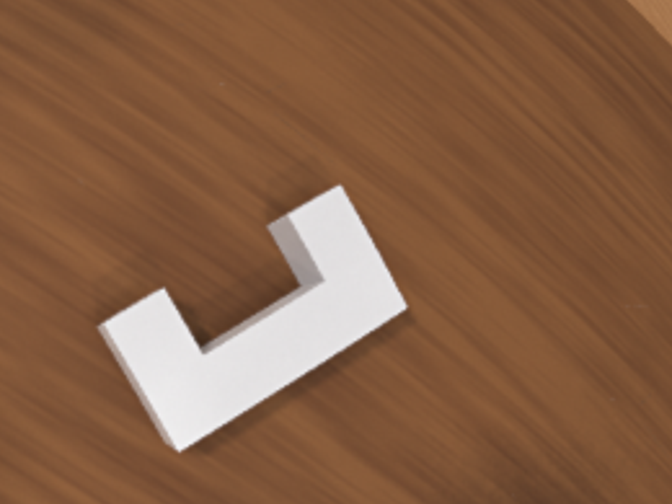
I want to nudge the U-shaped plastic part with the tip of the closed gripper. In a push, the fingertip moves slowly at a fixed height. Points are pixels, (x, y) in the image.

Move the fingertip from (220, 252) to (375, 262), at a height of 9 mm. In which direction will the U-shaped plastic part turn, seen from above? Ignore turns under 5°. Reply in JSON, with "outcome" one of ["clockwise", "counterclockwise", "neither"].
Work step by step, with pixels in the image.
In the image, it goes mostly right.
The center of mass is at (259, 326).
The push's line passes above the center of mass.
Pushing right, above the center of mass, turns it clockwise.
Answer: {"outcome": "clockwise"}
